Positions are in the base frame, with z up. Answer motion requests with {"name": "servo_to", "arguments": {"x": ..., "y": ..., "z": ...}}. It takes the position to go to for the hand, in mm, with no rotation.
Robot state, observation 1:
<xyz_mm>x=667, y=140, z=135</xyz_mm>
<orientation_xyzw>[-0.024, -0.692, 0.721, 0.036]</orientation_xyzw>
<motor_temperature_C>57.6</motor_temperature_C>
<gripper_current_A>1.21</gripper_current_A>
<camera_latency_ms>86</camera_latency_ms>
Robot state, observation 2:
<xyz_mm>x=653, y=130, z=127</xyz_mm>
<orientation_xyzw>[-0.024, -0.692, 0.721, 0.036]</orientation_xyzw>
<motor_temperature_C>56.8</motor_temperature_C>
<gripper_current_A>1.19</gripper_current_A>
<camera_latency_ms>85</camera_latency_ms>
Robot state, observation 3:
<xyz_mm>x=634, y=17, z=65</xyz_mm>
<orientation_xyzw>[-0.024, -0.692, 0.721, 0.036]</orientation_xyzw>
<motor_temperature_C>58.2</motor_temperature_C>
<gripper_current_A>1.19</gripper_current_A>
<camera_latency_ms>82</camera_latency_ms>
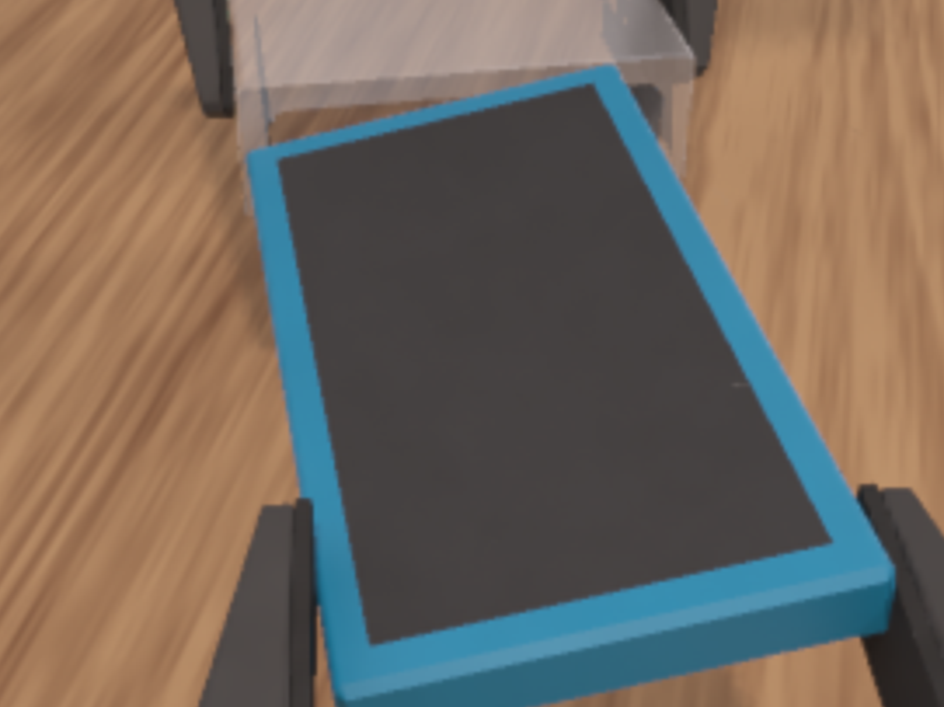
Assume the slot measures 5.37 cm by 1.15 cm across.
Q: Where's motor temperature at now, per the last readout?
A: 58.2 C
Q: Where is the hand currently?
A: x=634, y=17, z=65
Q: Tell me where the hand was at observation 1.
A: x=667, y=140, z=135
